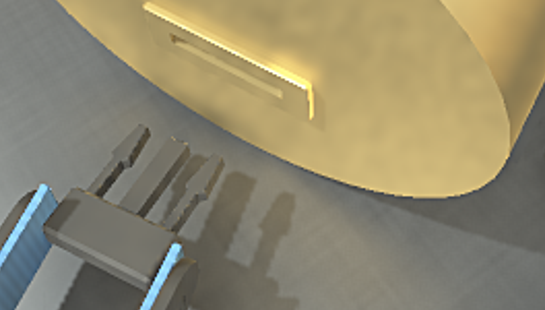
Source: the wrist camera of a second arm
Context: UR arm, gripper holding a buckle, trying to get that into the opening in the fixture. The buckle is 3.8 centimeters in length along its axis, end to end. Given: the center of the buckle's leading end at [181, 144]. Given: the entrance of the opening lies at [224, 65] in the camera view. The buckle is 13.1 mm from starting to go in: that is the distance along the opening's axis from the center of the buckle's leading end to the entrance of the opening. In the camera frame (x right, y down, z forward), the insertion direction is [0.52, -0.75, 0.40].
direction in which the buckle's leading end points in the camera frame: [0.52, -0.64, 0.56]
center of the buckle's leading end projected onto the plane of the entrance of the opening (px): [207, 104]
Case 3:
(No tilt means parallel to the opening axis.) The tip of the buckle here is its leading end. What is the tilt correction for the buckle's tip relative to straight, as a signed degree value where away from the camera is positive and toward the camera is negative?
-11.2°
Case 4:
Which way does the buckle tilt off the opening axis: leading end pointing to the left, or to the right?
right
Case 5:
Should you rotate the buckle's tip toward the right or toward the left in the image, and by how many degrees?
Toward the left, 3.1°
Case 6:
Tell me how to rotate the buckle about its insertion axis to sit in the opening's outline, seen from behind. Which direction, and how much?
Clockwise, 12.2 degrees
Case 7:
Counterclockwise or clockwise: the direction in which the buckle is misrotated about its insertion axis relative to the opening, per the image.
counterclockwise
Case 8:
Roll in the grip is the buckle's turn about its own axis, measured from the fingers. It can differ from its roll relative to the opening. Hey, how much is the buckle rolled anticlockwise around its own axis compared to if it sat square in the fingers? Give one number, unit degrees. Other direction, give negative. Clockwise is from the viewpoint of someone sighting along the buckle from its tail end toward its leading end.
11.1
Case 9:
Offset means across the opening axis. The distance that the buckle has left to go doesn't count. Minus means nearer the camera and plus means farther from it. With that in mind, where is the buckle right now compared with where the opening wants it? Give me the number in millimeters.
+33.1 mm
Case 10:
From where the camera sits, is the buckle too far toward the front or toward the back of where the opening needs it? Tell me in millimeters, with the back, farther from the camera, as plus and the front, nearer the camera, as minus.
+33.1 mm
